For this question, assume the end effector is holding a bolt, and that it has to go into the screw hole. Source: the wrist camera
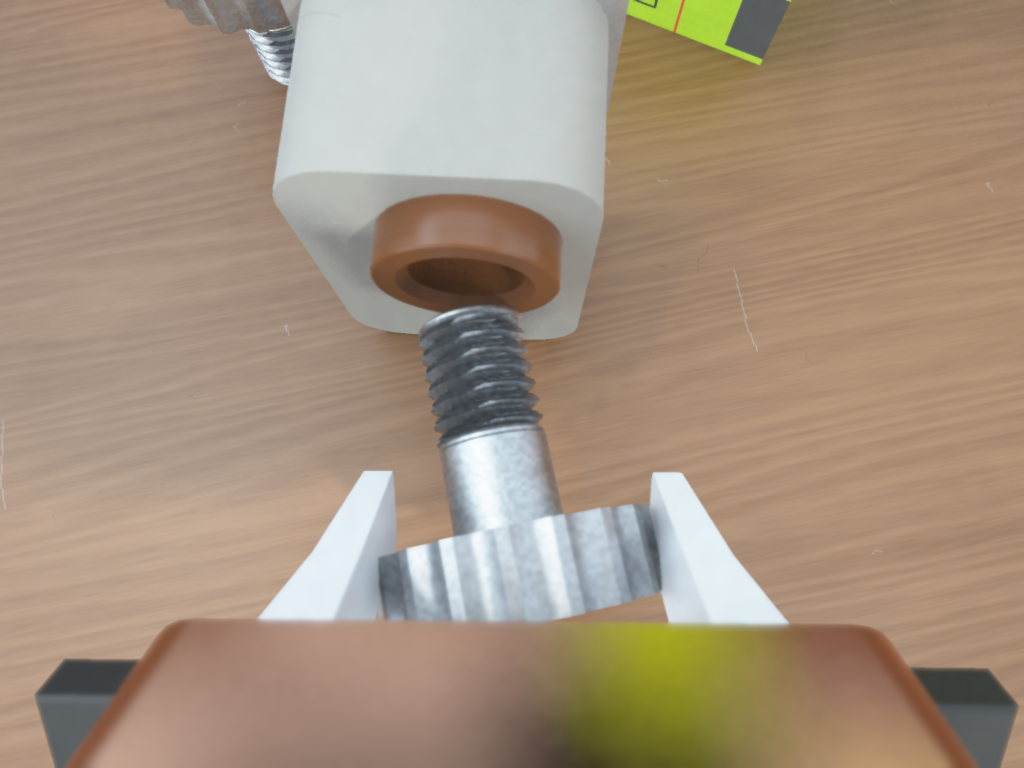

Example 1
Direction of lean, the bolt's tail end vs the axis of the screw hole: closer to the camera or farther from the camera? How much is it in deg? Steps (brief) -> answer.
If it were straight, the bolt would be seen about 72° from end-on
It's seen about 70° from end-on
Its tail end leans 72 - 70 = 2° closer to the camera, so its tip points farther from the camera
Answer: 2° closer
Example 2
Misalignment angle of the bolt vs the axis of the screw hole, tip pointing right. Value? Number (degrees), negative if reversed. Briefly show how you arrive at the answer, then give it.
Tip at [469, 323]
50 mm back along its center line: [523, 597]
If it were straight, that would be at [448, 602]
The difference has a component of 73.9 px right
At about 5.88 px/mm, that's 73.9 / 5.88 = 12.6 mm
Its tail end leans asin(12.6 / 50) = 15° that way, so its tip points left
Answer: -15
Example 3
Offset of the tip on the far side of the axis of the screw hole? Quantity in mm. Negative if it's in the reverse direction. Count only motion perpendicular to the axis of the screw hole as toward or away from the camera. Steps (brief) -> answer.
Tip at [469, 323], screw hole at [465, 285]
Gap along the axis ≈ 3.4 mm
Pushed straight in, it lands at [470, 306]
Its miss has a component of 19.8 px farther from the camera
Scale that way ≈ 1.92 px/mm
Offset = 19.8 / 1.92 = 10.3 mm
Answer: +10.3
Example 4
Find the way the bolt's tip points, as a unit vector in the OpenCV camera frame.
[-0.20, -0.95, 0.25]
